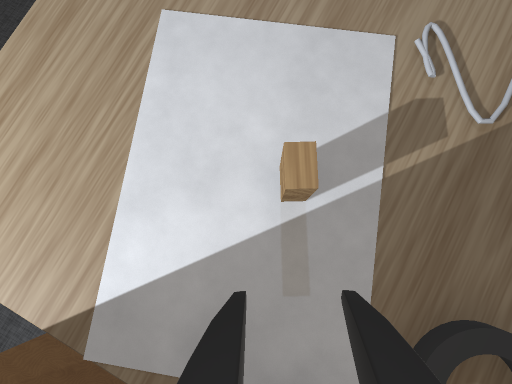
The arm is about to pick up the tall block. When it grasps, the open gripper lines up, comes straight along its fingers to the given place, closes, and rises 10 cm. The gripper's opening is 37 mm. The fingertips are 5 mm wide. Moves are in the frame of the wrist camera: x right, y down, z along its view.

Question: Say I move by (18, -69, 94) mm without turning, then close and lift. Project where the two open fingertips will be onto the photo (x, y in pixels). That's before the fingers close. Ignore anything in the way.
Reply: (275, 150) and (328, 149)

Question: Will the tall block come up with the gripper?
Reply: No.

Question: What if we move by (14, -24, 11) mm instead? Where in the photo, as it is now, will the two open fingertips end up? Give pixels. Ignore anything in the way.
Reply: (279, 229) and (367, 228)

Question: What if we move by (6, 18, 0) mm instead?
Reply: (261, 340) and (356, 340)

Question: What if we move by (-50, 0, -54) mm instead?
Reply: (1, 381) and (174, 382)

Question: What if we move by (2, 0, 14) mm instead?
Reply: (251, 283) and (336, 282)

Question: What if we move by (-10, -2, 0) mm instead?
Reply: (221, 289) and (317, 288)

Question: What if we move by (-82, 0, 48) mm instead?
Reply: (101, 264) and (167, 263)
